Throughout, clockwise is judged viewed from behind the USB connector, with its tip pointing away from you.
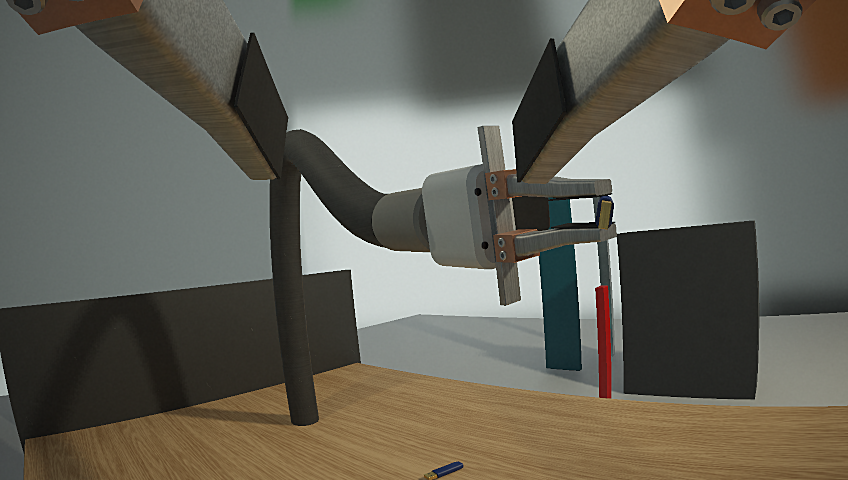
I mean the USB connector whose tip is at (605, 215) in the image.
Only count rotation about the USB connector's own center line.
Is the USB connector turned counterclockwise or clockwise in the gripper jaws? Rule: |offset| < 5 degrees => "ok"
Counterclockwise
